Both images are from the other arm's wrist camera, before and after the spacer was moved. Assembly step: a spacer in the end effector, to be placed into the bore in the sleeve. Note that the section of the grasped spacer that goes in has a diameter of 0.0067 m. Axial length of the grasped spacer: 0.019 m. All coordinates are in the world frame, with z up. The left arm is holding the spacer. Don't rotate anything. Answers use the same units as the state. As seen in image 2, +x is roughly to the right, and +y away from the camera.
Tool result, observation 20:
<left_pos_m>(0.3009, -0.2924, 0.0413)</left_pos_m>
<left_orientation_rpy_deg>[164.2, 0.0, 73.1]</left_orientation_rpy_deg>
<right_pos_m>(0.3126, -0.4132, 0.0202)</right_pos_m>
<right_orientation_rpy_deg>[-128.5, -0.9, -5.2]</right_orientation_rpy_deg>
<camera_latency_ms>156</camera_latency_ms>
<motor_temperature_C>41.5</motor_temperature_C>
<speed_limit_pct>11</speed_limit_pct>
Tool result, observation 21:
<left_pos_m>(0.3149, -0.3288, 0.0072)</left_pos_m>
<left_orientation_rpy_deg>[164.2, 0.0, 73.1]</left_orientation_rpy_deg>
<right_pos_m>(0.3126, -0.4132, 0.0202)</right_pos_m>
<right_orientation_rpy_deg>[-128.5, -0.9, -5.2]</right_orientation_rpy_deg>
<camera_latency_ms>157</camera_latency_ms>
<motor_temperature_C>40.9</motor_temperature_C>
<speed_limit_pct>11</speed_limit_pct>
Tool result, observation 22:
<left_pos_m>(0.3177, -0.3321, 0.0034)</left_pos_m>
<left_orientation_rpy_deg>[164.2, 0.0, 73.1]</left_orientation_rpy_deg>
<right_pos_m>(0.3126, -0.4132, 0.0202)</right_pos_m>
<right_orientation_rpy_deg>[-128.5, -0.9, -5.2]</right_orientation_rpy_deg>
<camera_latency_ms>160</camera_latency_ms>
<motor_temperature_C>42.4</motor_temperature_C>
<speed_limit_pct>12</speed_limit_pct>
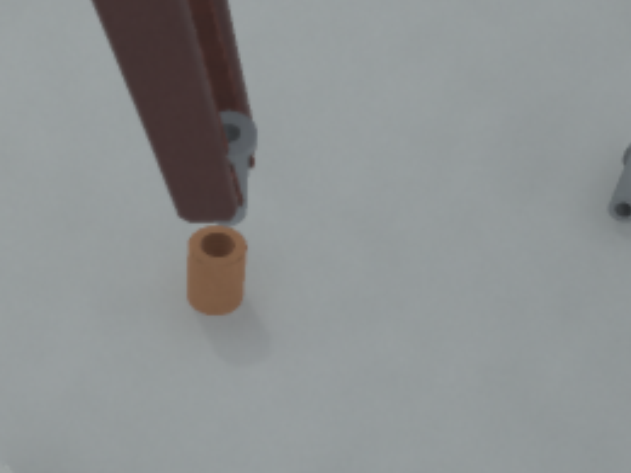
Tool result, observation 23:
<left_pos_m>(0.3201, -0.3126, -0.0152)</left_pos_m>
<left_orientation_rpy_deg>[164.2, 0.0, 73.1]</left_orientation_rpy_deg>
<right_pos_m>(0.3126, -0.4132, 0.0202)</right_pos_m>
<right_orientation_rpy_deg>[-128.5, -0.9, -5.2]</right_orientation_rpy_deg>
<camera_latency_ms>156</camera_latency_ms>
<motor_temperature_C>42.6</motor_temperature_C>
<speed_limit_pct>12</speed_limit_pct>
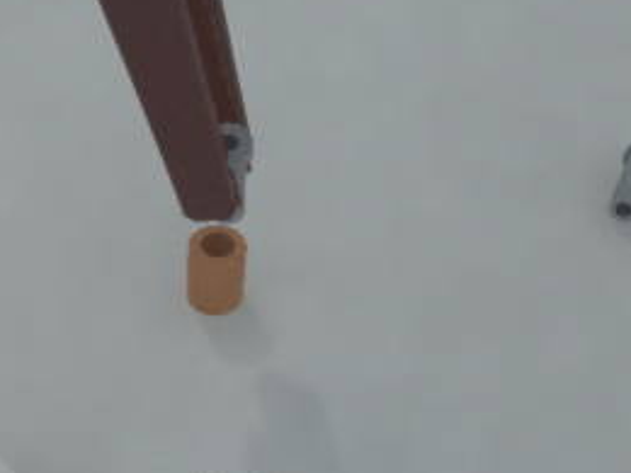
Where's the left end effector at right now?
(0.3201, -0.3126, -0.0152)

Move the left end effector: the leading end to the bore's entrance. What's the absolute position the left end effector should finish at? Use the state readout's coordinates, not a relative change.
(0.3186, -0.3122, -0.0246)
